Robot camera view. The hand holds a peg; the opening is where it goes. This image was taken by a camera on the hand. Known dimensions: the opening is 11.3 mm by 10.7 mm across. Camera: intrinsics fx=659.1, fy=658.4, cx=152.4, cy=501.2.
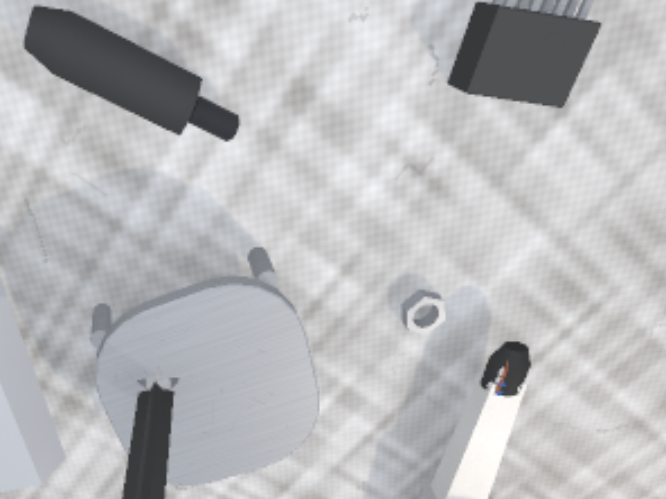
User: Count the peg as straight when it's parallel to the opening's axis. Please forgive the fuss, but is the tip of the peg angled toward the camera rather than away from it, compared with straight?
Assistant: Yes
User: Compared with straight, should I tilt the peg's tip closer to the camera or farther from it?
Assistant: Farther from the camera.
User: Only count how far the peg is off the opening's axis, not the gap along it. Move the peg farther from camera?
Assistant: No
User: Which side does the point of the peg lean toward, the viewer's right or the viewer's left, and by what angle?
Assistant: The viewer's right, 6°
